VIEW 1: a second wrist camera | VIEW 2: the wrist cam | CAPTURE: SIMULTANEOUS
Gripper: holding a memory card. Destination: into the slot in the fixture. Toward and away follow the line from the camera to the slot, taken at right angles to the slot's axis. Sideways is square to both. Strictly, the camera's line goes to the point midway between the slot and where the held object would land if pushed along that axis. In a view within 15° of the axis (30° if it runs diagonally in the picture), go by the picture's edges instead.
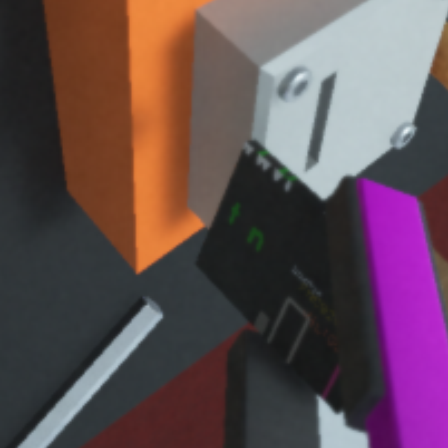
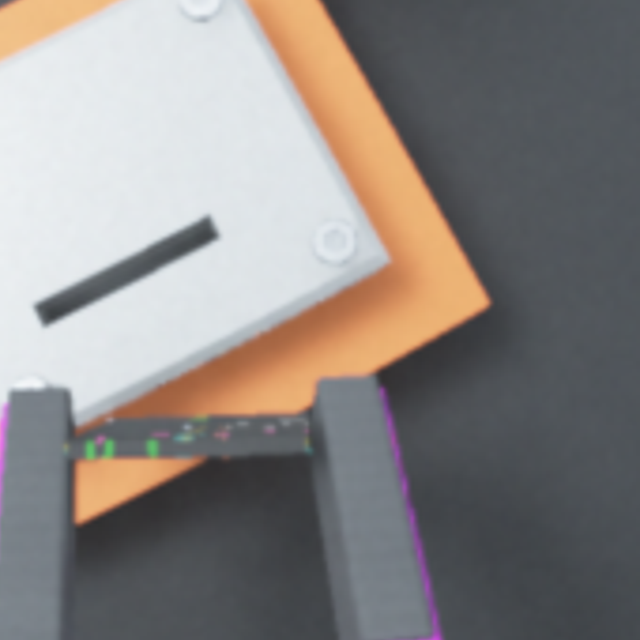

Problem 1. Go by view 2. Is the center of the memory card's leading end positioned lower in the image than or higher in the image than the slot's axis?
lower
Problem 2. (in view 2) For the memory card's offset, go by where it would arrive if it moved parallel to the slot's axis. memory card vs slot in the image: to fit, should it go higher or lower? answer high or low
high
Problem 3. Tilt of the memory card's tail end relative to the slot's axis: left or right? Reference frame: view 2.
left
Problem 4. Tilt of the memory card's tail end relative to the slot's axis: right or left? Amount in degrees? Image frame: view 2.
left, 4 deg
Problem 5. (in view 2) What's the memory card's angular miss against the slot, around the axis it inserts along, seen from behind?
25 degrees clockwise
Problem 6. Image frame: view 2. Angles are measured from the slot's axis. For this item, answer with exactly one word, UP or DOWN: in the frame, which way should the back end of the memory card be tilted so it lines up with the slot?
UP
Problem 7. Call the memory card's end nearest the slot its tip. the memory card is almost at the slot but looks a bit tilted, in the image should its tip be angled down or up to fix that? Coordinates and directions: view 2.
its tip should be angled down.
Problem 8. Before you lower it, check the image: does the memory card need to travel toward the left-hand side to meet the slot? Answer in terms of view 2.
Yes
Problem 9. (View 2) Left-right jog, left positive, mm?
10.6 mm
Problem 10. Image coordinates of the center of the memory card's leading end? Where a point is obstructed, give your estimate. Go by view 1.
(223, 202)
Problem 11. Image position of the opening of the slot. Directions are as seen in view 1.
(319, 124)
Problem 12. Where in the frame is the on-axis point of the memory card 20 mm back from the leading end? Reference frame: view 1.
(313, 290)
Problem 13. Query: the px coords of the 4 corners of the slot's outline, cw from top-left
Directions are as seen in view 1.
(321, 80), (337, 70), (317, 163), (303, 173)
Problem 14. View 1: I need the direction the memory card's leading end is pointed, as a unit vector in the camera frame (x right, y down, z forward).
[-0.68, -0.50, 0.54]
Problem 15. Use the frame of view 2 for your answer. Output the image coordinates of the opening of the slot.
(126, 271)
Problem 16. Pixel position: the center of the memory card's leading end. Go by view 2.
(211, 423)
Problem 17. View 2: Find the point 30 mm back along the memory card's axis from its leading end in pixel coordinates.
(188, 446)
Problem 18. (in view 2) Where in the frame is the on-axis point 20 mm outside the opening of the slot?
(114, 255)
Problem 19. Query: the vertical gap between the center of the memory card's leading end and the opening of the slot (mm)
1.1 mm
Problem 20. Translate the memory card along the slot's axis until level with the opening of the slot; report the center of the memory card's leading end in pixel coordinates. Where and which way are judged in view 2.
(211, 422)
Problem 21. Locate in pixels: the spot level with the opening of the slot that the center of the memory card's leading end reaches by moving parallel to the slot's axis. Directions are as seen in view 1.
(218, 197)
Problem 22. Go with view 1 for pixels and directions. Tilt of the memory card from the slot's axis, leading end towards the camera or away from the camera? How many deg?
away, 5 deg
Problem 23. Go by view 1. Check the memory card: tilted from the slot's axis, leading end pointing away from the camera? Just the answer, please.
yes
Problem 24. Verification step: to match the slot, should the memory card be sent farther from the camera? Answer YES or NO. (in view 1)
YES
